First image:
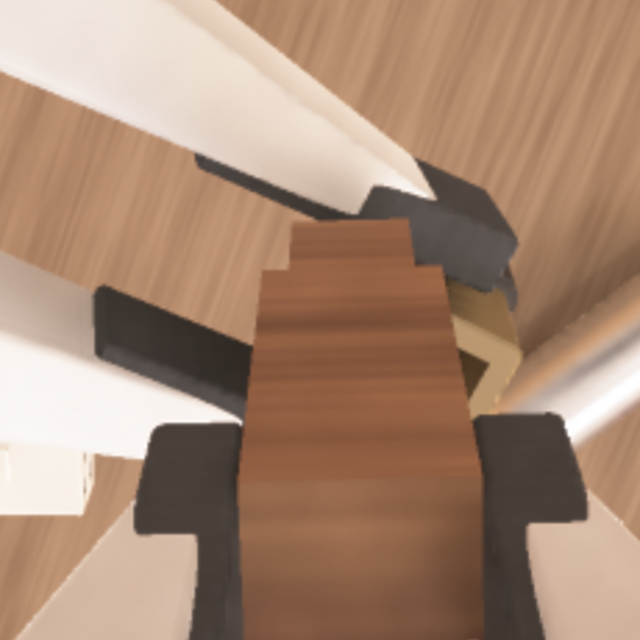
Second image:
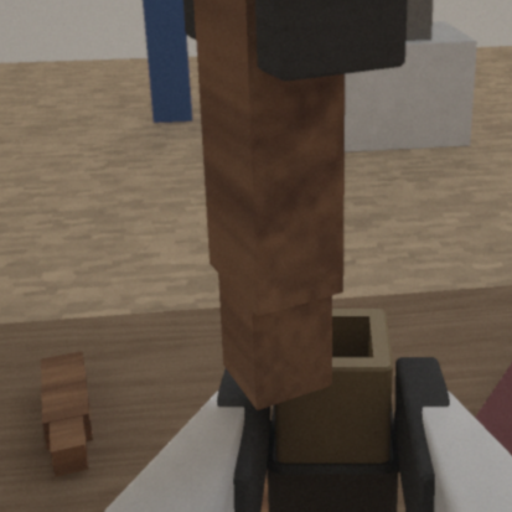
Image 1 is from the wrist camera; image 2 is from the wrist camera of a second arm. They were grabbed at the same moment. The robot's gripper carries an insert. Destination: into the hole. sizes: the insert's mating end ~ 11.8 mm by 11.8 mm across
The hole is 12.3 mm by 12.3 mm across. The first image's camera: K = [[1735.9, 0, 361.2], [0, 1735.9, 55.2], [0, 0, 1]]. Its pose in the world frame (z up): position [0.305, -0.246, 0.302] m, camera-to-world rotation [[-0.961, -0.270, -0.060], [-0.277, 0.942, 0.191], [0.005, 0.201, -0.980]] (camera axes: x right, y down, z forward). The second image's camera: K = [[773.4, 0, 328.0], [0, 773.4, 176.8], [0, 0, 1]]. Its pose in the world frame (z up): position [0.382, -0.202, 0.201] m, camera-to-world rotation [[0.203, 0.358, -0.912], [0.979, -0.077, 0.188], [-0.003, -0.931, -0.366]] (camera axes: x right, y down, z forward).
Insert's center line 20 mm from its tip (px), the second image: (273, 252)

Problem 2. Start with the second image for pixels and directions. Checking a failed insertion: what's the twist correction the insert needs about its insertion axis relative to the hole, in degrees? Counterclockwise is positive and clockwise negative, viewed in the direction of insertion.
-29°

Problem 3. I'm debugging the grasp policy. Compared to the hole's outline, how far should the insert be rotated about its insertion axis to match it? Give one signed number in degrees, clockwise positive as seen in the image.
29°

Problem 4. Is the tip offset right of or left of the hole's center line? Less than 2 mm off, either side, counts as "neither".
Left

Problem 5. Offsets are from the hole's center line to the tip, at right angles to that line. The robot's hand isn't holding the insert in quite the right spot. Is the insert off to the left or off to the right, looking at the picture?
It's off to the left.
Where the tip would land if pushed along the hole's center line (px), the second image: (276, 378)
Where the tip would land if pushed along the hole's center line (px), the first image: (351, 273)
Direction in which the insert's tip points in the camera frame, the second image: [0.00, 0.94, 0.35]
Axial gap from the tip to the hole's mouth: 0.2 mm
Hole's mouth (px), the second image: (332, 335)
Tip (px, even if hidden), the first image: (351, 273)
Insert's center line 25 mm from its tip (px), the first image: (354, 368)
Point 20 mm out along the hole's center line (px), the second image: (333, 220)
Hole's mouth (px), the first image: (410, 387)

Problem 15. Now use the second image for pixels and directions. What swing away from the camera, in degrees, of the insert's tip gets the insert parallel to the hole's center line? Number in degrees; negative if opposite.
0

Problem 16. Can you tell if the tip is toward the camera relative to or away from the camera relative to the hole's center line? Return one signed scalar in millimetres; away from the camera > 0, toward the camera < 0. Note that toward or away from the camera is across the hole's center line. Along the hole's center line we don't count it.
-11.0
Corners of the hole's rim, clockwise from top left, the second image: (295, 315), (369, 315), (373, 357), (292, 357)
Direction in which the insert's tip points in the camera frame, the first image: [-0.02, -0.21, 0.98]
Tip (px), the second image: (276, 377)
